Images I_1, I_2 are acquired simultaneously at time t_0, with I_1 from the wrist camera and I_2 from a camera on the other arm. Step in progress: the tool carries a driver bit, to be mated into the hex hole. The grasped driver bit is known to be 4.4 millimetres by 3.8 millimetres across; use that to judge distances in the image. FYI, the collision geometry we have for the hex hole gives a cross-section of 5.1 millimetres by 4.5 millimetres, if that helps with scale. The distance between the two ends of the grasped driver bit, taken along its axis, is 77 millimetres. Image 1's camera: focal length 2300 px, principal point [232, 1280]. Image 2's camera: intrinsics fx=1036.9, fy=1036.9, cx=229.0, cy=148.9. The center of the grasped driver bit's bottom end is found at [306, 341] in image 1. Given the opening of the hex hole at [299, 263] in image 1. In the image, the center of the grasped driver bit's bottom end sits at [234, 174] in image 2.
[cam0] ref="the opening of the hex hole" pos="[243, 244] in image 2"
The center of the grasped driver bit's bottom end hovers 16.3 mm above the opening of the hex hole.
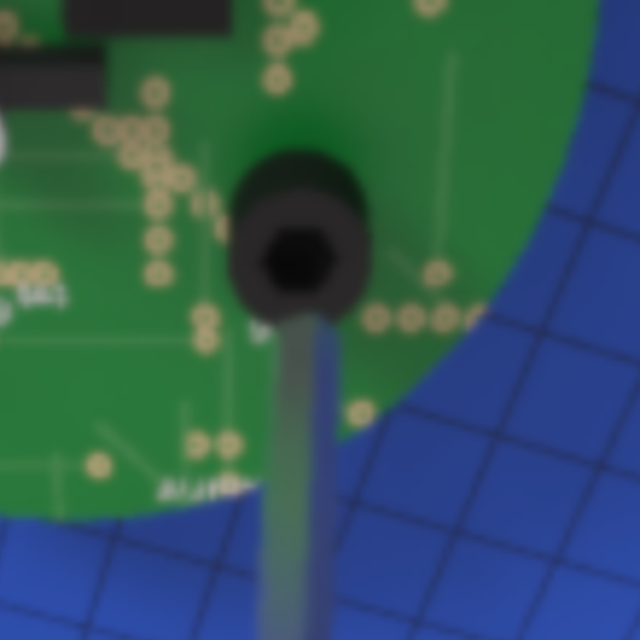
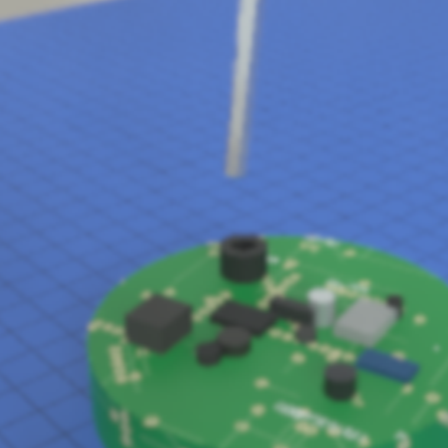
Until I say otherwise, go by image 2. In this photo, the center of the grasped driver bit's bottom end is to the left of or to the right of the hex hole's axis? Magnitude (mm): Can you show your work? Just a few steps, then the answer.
Leading end at [234, 174], hex hole at [243, 244]
Gap along the axis ≈ 16.3 mm
Pushed straight in, it lands at [235, 250]
Its miss has a component of 8.2 px left
Scale that way ≈ 5.1 px/mm
Offset = 8.2 / 5.1 = 1.6 mm
=> left, 1.6 mm
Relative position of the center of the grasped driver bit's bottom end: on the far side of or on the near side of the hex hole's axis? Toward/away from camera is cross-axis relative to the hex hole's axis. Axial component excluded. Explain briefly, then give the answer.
Image 2: leading end at [234, 174], hex hole at [243, 244]
Image 1: leading end at [306, 341], hex hole at [299, 263]
Let g be the gap along the axis, d the offset away from image 2's camera, and s the offset to the right in image 2
s ≈ -1.6 mm
In image 2 it looks 13.2 mm out along the axis: 0.88 g + 0.47 d = 13.2
In image 1 it looks 4.3 mm out along the axis: 0.43 g + 0.79 d + 0.44 s = 4.3
Solving: g = 16.4 mm, d = -2.6 mm
=> near side
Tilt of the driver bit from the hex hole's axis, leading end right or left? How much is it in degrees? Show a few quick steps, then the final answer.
Leading end at [234, 174]
30 mm back along its center line: [251, 17]
If it were straight, that would be at [231, 20]
The difference has a component of 19.3 px right
At about 5.59 px/mm, that's 19.3 / 5.59 = 3.5 mm
Its back end leans asin(3.5 / 30) = 7° that way, so its leading end points left
=> left, 7°
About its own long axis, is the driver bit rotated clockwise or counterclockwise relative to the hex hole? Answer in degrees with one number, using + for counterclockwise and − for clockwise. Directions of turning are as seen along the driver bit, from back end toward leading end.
+15
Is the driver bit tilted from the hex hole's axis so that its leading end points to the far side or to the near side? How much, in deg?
near side, 6°
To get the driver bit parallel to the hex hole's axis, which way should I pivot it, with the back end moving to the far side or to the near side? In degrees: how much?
near side, 6°
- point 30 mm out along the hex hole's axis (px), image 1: [309, 507]
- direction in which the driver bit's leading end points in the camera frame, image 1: [0.04, -0.84, 0.53]
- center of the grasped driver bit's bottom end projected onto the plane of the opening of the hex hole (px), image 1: [301, 218]
